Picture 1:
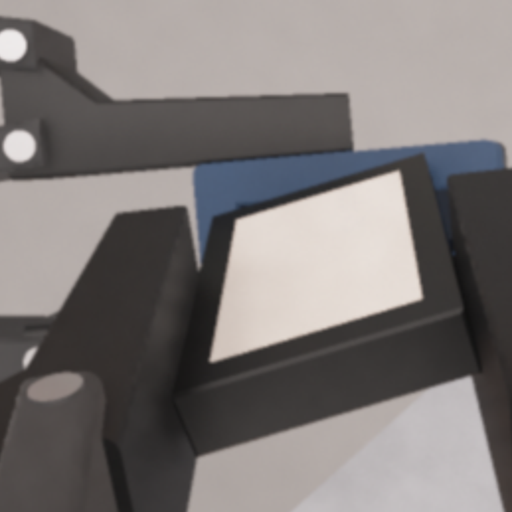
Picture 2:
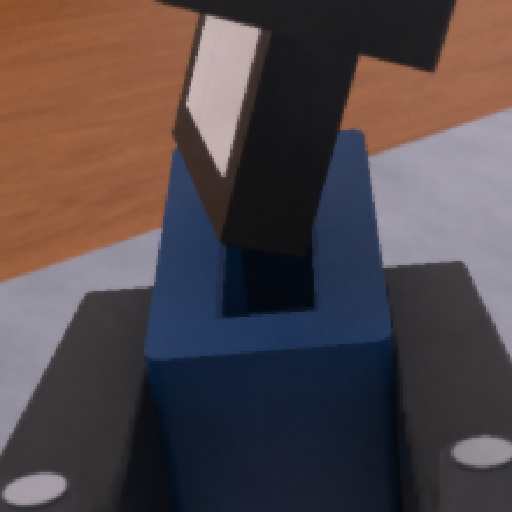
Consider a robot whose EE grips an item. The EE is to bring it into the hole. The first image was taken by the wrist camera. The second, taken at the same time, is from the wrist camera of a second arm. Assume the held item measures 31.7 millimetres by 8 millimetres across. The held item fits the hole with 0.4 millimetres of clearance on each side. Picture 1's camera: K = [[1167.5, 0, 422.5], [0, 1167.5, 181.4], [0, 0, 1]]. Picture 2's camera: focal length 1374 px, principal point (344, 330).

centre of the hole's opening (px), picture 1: (347, 226)
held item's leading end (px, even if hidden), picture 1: (326, 208)
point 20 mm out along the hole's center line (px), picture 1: (320, 236)
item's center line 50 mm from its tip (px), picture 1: (327, 382)
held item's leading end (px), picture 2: (231, 193)
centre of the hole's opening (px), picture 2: (268, 228)
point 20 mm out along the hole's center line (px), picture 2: (247, 43)
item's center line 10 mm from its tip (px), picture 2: (255, 97)
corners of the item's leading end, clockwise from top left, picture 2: (175, 139), (238, 151), (298, 258), (222, 245)
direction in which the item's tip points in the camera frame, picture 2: [-0.26, 0.89, 0.36]
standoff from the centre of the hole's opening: 5 mm
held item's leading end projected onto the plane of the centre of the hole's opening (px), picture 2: (237, 239)
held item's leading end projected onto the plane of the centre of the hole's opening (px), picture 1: (333, 206)

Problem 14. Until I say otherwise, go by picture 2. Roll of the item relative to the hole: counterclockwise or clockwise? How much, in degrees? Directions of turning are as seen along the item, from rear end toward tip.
counterclockwise, 11°

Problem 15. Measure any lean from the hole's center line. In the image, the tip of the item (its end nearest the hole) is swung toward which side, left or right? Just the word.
left

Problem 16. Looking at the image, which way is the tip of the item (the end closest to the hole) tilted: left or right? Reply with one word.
left

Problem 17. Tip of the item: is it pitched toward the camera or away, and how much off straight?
Toward, 8°

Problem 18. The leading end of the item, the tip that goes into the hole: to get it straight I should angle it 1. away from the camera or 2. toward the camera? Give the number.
1

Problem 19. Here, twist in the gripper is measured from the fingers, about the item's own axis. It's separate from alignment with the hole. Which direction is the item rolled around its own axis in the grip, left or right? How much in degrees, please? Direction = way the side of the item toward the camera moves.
right, 11°

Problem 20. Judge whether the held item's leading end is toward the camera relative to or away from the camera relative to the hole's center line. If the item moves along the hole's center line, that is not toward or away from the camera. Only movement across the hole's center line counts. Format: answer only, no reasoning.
toward

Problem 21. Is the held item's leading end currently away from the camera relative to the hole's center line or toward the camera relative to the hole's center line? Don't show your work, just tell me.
toward

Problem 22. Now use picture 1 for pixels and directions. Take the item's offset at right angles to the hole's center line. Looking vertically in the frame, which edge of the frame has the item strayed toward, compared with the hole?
The top edge

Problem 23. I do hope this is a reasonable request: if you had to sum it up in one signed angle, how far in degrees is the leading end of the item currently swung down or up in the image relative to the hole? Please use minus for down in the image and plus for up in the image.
+19°
